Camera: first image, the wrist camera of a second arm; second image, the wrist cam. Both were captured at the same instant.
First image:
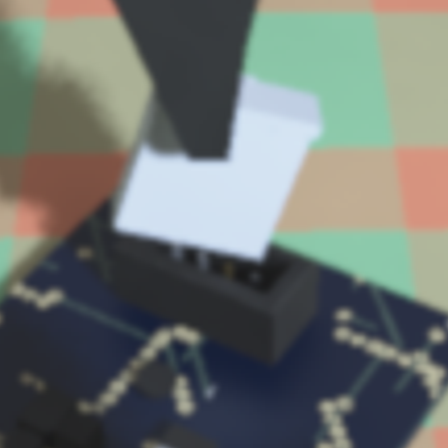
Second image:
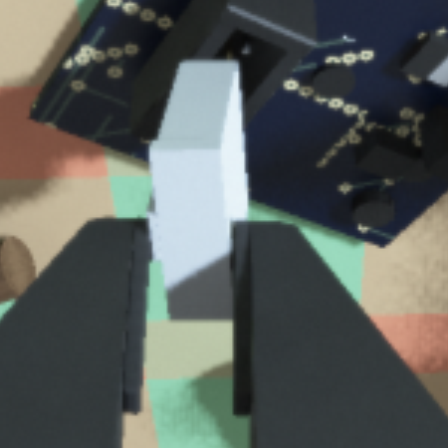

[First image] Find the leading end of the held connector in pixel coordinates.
[186, 229]
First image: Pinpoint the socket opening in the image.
[214, 251]
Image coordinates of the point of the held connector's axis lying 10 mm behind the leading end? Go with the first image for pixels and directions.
[209, 170]
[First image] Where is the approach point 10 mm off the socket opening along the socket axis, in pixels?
[213, 194]
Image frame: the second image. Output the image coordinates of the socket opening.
[219, 92]
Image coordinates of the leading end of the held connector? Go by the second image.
[215, 134]
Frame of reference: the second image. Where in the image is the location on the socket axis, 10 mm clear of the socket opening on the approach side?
[218, 155]
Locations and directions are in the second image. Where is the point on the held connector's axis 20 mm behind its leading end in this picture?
[196, 226]
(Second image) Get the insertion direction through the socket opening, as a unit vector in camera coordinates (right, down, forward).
[0.00, -0.72, 0.70]
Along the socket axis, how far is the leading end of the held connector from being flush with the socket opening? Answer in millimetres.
3 mm
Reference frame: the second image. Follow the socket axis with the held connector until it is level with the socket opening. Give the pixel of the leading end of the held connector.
[215, 113]
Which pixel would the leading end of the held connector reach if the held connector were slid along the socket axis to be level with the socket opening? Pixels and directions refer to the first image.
[187, 248]
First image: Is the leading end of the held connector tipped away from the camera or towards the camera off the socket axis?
Towards
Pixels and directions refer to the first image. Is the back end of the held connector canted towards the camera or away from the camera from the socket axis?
Away
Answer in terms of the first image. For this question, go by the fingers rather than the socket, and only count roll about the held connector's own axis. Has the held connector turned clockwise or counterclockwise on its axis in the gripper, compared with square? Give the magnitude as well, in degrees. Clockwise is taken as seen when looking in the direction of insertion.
Counterclockwise, 6.3°
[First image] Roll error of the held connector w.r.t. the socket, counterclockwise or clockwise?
Counterclockwise
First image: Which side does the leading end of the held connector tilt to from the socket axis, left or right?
Left
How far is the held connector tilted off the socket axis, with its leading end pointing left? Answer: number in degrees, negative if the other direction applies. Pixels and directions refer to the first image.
18.7
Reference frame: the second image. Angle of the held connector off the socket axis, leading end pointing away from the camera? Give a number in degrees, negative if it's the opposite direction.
18.4
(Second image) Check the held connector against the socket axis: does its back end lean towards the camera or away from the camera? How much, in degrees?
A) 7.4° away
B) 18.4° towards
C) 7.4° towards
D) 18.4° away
B
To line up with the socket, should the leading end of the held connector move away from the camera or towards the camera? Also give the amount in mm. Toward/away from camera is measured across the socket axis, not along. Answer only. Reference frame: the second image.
Towards, 4 mm
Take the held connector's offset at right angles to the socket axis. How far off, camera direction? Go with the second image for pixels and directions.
4 mm too far from the camera.
